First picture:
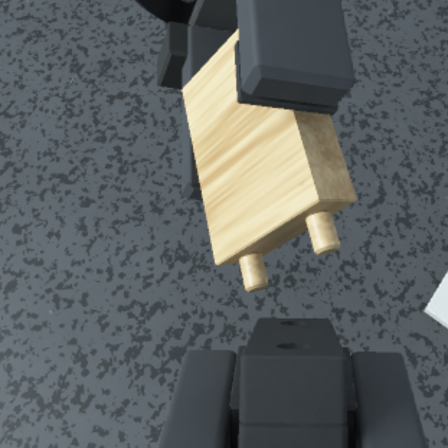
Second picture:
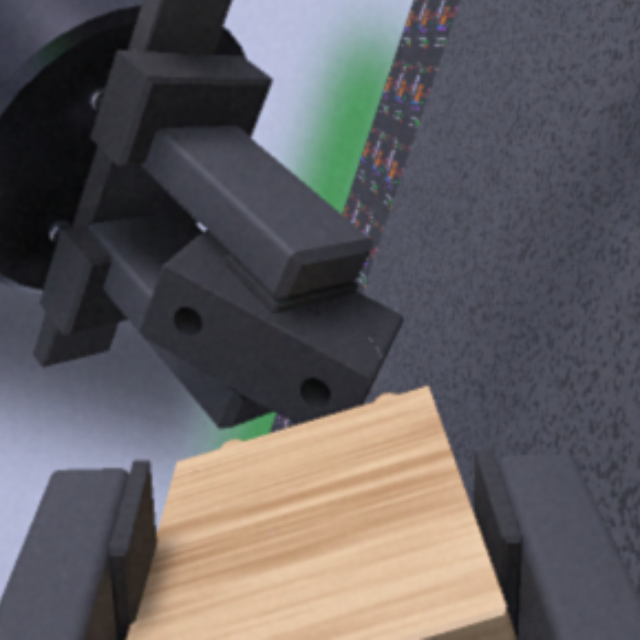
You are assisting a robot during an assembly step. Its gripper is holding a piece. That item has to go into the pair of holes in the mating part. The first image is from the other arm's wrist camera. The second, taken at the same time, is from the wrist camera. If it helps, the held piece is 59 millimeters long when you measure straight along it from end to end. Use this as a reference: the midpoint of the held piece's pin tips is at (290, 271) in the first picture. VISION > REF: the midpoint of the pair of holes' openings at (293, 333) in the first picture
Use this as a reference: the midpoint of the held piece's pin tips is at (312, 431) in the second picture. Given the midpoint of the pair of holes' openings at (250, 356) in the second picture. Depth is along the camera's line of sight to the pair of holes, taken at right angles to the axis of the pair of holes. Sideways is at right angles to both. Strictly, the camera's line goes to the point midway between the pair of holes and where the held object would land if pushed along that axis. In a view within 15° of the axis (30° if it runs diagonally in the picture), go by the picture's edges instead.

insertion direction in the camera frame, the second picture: [0.32, -0.23, 0.92]
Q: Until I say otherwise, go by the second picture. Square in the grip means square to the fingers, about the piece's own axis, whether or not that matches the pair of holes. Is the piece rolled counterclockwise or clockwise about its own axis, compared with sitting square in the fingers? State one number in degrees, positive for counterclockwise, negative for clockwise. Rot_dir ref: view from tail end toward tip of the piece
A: 16
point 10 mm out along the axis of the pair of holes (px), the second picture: (227, 386)
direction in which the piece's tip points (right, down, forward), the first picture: [0.25, 0.86, -0.46]
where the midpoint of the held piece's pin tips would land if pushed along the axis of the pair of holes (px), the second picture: (331, 397)
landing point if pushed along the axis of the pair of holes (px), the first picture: (290, 321)
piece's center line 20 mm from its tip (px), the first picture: (269, 187)
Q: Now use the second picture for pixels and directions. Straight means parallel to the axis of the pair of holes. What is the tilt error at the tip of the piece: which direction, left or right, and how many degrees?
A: Left, 12°
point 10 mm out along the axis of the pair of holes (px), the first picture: (294, 277)
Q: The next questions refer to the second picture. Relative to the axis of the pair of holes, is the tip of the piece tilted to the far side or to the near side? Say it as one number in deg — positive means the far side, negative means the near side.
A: 17
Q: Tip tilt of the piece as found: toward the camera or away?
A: As found, the tip is tilted 17° away from the camera.
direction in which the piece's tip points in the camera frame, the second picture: [-0.01, -0.10, 1.00]
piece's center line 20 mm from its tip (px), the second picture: (314, 498)
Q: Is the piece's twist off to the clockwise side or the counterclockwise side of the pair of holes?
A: counterclockwise
